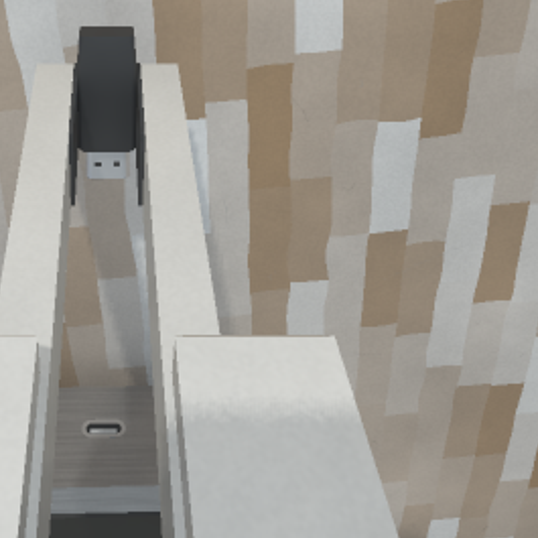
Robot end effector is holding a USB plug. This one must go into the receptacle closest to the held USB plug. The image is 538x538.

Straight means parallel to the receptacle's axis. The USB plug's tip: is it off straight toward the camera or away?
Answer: Toward, by 8°.

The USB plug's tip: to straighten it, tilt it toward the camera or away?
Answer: Away, by 8°.
